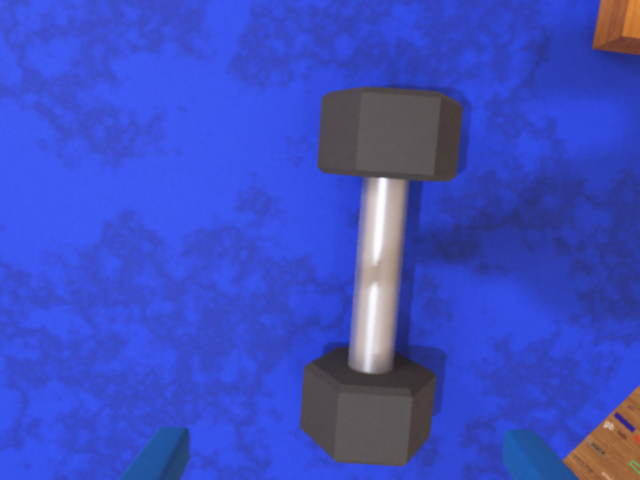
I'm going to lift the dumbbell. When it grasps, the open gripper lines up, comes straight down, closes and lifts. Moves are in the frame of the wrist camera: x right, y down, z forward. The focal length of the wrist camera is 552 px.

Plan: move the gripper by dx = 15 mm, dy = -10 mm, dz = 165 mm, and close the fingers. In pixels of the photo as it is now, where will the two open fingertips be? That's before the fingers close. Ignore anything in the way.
[289, 313] and [428, 314]

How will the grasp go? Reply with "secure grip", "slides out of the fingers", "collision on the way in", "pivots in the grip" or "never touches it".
pivots in the grip
